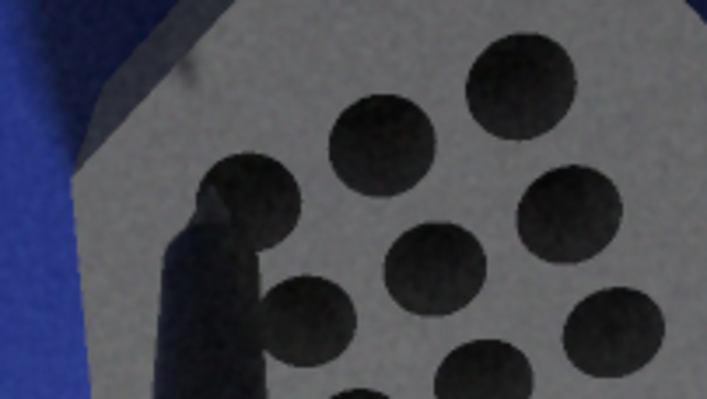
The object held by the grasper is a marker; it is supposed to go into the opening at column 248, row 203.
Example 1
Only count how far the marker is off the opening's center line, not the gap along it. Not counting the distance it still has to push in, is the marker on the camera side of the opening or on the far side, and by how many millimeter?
On the camera side, 6.4 mm.

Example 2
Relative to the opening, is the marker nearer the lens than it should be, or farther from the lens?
Nearer

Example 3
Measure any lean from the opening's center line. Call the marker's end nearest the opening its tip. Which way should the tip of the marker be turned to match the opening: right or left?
Right

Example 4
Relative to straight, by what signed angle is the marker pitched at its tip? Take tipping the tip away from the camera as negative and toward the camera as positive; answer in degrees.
+2°

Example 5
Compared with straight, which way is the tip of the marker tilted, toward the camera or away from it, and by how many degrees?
Toward the camera, 2°

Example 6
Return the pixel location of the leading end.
x=211, y=190

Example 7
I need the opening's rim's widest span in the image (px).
106 px

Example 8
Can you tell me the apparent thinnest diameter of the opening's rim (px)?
99 px

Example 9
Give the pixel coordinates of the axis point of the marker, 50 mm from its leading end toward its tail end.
x=210, y=332

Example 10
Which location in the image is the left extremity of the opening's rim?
x=195, y=200

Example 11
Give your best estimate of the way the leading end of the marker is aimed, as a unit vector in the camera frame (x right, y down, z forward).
[-0.02, -0.49, 0.87]

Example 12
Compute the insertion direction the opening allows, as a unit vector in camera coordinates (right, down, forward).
[0.01, -0.46, 0.89]

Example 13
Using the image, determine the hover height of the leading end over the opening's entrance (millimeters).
11.7 mm

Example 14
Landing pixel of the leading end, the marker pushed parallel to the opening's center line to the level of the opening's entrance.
x=213, y=166

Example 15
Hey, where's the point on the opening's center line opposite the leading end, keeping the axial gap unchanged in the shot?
x=248, y=228

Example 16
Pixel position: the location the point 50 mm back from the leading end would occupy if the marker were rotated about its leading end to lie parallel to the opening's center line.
x=200, y=320
